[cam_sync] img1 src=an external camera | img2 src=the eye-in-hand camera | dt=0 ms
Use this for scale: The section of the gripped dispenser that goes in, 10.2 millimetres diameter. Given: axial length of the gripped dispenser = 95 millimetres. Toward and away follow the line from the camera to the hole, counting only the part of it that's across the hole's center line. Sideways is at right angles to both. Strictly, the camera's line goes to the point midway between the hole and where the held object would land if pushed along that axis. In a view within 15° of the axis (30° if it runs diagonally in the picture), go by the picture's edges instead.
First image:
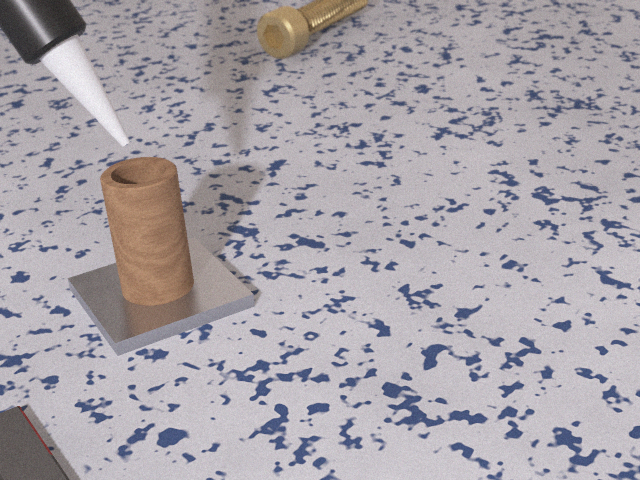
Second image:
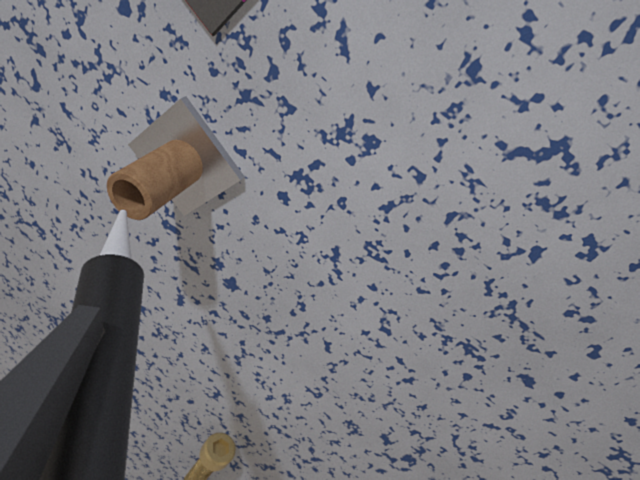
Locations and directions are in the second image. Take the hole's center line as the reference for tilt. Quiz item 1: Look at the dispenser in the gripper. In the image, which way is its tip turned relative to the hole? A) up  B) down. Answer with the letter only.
A
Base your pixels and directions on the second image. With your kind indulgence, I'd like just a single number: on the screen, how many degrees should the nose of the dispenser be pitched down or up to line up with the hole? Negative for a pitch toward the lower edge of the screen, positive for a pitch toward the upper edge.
-26°
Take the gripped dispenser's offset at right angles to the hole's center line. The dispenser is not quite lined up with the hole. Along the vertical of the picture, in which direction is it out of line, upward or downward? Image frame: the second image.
Downward
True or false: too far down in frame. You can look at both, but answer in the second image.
True
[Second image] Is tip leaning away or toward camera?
away
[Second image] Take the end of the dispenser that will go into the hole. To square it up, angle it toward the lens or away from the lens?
Toward the lens
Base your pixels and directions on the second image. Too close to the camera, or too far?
Too close.
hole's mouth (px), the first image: (138, 172)
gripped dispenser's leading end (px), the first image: (126, 144)
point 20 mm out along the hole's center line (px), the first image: (124, 89)
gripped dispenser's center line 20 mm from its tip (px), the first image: (74, 69)
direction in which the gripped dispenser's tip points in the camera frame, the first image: [0.55, 0.82, 0.18]
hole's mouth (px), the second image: (128, 197)
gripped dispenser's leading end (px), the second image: (123, 212)
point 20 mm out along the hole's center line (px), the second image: (82, 227)
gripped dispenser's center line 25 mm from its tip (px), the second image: (113, 269)
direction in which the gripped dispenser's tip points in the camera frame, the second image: [-0.20, -0.68, 0.71]
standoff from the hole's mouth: 6.0 mm
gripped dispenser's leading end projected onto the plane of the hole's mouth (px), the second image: (135, 204)
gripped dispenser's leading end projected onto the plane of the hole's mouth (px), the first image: (130, 168)
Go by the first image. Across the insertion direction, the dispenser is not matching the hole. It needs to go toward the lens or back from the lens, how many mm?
Toward the lens, 2.7 mm.
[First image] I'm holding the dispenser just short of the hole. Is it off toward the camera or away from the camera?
It's off away from the camera.
